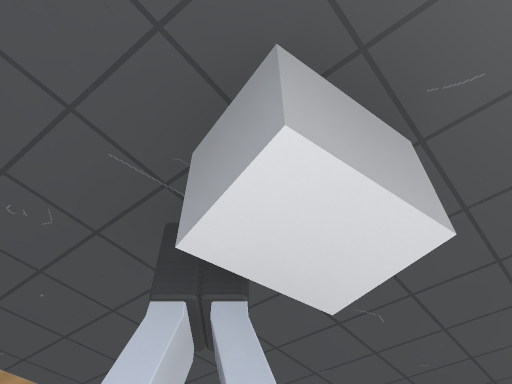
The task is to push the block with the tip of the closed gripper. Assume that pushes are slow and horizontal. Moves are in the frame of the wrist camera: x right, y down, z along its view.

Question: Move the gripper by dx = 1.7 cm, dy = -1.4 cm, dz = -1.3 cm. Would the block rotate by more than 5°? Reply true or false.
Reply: false

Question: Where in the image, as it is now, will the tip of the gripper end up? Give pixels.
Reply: (284, 191)
